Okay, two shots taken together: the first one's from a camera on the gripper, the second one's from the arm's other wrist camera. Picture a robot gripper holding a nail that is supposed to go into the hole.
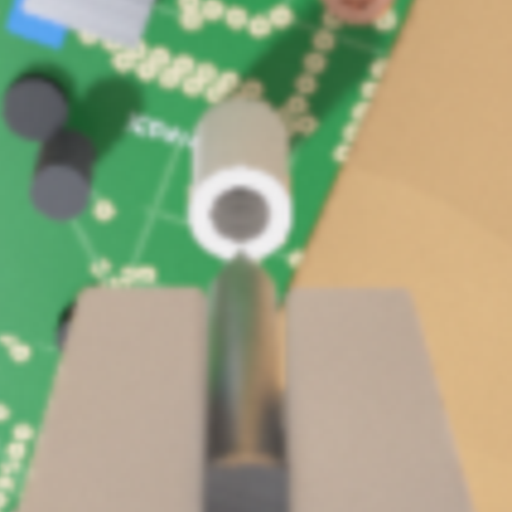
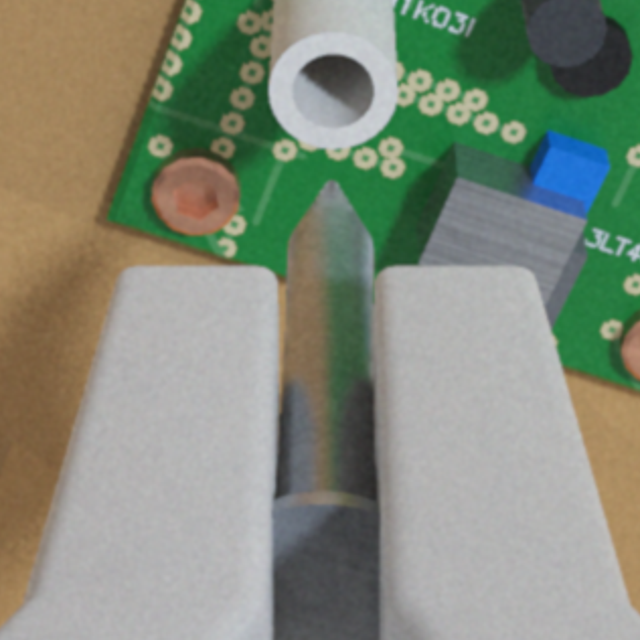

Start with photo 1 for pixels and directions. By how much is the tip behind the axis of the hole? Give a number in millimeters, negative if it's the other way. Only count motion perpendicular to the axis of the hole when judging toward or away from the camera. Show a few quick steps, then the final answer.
Photo 1: tip at [241, 250], hole at [240, 214]
Photo 2: tip at [331, 185], hole at [333, 91]
Let g be the gap along the axis, d the offset away from photo 1's camera, and s the offset to the right in photo 1
s ≈ 0.1 mm
In photo 1 it looks 2.9 mm out along the axis: 0.45 g + 0.89 d = 2.9
In photo 2 it looks 5.9 mm out along the axis: 0.44 g - 0.9 d = 5.9
Solving: g = 9.9 mm, d = -1.7 mm
=> -1.7
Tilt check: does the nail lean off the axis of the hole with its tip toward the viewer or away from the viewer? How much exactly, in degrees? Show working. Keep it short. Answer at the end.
Tip at [241, 250]
30 mm back along its center line: [246, 452]
If it were straight, that would be at [242, 464]
The difference has a component of 11.9 px toward the viewer
At about 12.59 px/mm, that's 11.9 / 12.59 = 0.9 mm
Its back end leans asin(0.9 / 30) = 2° that way, so its tip points away from the viewer
=> 2 degrees away
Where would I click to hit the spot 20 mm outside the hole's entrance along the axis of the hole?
[240, 334]
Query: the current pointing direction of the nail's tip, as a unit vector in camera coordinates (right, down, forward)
[-0.01, -0.50, 0.87]
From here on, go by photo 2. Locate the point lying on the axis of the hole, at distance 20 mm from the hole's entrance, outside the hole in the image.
[333, 239]
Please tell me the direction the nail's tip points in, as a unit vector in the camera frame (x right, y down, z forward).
[0.01, -0.57, 0.82]
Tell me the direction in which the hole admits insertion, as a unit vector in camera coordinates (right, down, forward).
[0.00, -0.54, 0.84]
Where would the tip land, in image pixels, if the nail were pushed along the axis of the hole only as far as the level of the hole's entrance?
[332, 115]
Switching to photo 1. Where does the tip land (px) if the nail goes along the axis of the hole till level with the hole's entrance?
[241, 195]
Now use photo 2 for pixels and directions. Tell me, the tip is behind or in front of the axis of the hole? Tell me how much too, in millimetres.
1.8 mm behind
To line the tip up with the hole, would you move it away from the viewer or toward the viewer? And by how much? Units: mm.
1.8 mm toward
